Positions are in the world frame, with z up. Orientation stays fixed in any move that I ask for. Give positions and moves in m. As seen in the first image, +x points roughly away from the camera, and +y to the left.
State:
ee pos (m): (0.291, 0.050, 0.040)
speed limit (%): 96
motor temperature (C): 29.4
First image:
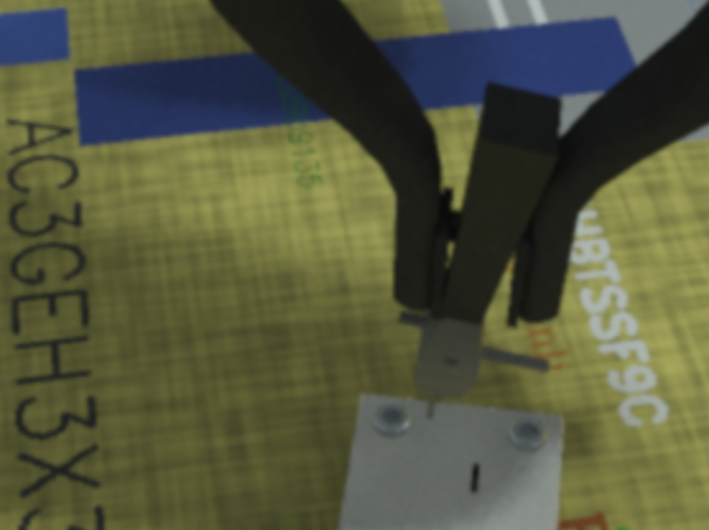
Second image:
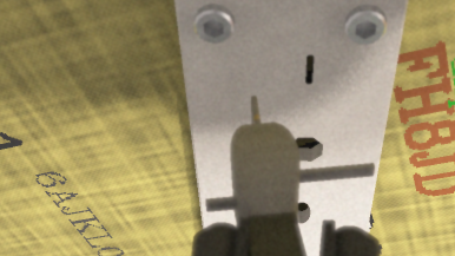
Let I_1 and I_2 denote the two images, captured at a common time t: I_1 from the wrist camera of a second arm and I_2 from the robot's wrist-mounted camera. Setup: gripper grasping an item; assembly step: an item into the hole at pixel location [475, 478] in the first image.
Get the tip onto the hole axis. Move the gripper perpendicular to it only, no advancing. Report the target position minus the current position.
(-0.003, -0.008, 0.000)

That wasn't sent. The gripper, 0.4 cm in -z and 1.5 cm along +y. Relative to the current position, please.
(0.000, 0.015, -0.004)
